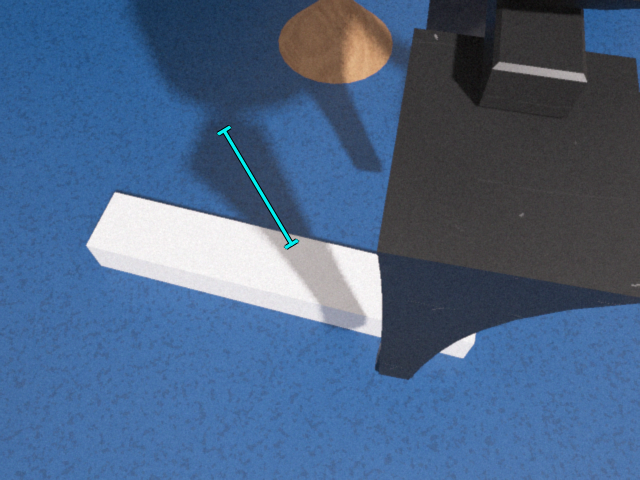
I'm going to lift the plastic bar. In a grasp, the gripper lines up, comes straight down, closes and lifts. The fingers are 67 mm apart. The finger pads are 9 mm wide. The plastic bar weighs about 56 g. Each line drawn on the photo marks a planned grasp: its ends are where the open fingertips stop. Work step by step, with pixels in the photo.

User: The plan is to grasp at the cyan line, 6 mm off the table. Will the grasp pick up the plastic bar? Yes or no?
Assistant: Open fingertips: [224, 130] and [291, 244]
Way in: a finger hits the plastic bar at [279, 238].
Answer: No
